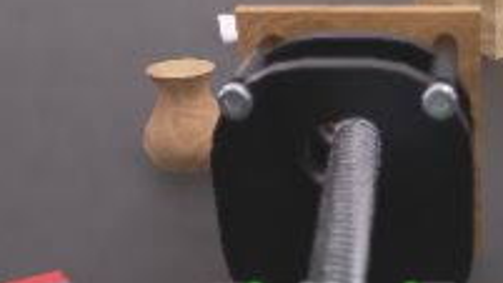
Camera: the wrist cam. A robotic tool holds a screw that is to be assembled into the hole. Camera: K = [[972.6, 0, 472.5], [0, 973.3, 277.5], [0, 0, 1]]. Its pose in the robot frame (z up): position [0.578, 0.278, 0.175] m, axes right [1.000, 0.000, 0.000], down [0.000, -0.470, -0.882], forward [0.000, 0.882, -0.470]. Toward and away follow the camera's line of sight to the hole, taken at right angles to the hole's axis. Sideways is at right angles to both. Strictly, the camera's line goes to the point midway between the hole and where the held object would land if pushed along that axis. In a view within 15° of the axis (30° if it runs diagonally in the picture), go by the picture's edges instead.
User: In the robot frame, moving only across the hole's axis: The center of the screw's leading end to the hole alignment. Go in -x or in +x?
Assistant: -x
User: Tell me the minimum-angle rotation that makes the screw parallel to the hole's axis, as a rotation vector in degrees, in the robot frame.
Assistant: [-12, 0, -1]
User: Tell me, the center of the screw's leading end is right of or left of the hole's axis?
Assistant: Right
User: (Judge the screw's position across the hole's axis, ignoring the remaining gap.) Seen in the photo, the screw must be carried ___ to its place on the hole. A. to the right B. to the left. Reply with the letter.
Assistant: B
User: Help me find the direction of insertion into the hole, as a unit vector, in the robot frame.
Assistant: [0.00, 1.00, 0.00]
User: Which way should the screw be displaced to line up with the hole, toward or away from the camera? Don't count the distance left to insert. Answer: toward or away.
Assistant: away
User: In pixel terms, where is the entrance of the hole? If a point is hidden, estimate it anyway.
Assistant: x=333, y=153
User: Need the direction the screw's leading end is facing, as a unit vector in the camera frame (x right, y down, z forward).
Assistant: [-0.02, -0.65, 0.76]
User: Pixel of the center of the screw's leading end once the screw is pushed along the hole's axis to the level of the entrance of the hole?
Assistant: x=357, y=136
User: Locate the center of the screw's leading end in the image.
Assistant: x=357, y=138
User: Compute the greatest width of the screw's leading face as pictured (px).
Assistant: 48 px
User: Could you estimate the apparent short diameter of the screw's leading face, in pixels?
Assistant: 40 px
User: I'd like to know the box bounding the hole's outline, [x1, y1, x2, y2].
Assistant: [304, 125, 362, 179]
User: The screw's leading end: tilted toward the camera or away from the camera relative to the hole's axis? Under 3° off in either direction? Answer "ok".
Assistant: Toward
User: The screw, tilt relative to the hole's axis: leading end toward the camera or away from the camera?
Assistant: Toward
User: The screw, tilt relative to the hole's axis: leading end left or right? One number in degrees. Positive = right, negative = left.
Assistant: -5.2
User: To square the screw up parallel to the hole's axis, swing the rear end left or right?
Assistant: Left
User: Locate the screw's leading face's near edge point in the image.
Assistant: x=364, y=118
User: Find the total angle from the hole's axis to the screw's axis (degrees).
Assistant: 12.5°
